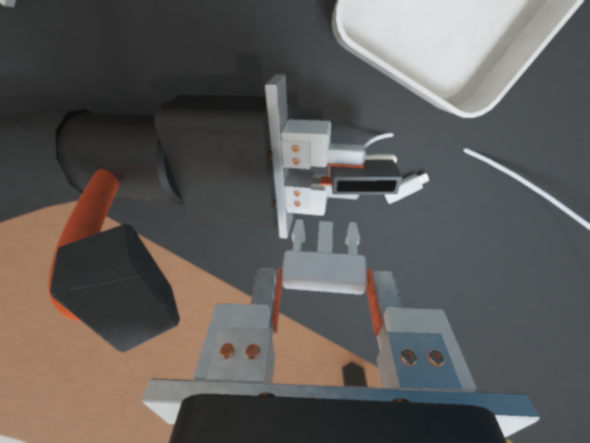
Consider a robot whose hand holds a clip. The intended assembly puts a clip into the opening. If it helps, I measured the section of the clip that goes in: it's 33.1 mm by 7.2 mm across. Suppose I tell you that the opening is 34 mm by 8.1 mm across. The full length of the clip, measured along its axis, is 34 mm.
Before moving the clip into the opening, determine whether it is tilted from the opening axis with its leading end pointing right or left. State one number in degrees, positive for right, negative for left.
6
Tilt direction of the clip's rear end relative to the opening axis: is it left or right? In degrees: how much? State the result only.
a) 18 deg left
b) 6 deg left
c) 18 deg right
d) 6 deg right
b
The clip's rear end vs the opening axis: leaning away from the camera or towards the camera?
away
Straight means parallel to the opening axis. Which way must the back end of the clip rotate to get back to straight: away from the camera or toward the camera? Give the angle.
Toward the camera, 9°
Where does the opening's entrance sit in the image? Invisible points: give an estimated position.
(366, 186)
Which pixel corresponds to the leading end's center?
(325, 225)
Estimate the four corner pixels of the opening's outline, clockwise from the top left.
(337, 180), (397, 180), (394, 192), (336, 192)
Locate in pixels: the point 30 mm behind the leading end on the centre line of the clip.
(323, 278)
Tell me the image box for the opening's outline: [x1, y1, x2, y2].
[336, 180, 397, 192]
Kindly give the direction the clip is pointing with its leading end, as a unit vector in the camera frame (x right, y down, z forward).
[0.11, -0.77, 0.62]
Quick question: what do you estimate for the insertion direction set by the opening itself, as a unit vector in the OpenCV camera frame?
[0.05, -0.66, 0.75]
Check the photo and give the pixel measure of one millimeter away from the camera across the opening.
1.4
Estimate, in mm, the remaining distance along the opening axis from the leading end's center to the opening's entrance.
29 mm
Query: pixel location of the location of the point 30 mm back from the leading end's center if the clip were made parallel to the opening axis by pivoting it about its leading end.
(328, 272)
